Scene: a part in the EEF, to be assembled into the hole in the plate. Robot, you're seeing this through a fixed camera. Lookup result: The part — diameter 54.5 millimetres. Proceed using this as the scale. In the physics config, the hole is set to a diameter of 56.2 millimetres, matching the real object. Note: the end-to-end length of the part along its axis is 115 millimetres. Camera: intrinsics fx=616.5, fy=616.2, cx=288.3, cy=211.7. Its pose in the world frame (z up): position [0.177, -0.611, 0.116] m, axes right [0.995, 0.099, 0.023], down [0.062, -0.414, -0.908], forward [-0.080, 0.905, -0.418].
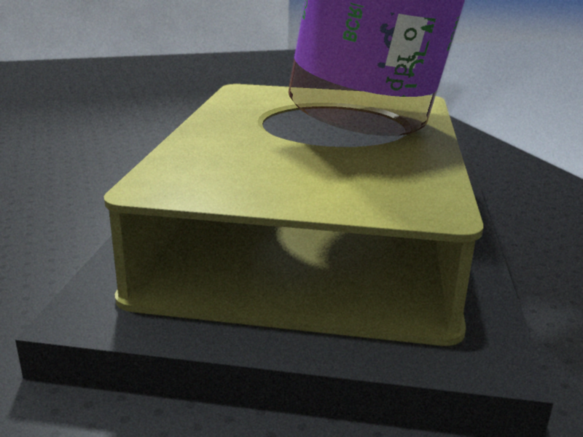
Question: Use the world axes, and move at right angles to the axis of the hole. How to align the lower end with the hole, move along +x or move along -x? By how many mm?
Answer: 8.5 mm -x
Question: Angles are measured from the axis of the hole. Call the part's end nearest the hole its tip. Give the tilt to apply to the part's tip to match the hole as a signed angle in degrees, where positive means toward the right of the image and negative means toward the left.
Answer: +9°
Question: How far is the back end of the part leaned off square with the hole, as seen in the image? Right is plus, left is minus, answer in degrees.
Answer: 9°
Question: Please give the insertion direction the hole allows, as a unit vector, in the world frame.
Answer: [0.00, 0.00, -1.00]
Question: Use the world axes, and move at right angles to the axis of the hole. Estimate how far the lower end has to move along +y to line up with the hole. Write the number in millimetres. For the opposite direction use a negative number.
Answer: 0.7
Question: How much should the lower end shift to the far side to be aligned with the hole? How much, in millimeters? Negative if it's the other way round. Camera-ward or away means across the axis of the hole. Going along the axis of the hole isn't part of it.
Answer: 0.6
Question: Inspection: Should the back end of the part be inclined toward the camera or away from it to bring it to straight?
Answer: The back end should be inclined 4° away from the camera.
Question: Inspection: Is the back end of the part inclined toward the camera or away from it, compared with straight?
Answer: The back end is inclined 4° toward the camera.
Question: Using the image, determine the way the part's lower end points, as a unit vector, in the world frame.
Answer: [-0.16, 0.07, -0.98]
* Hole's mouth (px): x=333, y=122
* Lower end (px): x=356, y=108
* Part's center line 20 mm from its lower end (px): x=369, y=58
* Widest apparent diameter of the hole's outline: 144 px
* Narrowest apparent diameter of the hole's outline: 41 px
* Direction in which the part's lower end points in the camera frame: [-0.17, 0.86, 0.48]
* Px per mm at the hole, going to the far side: 0.7
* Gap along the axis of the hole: 6.0 mm
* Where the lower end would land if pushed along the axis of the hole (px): x=355, y=123
